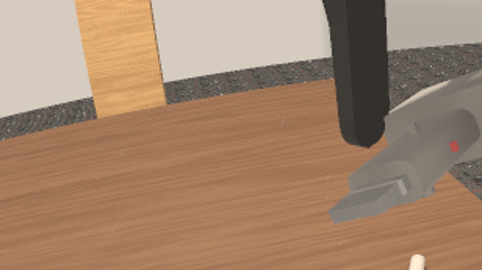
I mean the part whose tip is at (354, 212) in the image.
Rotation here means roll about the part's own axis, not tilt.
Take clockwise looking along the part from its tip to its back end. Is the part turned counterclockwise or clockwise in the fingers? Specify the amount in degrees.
Counterclockwise, 26.1°

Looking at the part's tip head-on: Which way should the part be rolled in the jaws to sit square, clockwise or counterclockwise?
Clockwise

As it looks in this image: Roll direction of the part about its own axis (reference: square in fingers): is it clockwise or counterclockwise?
Counterclockwise
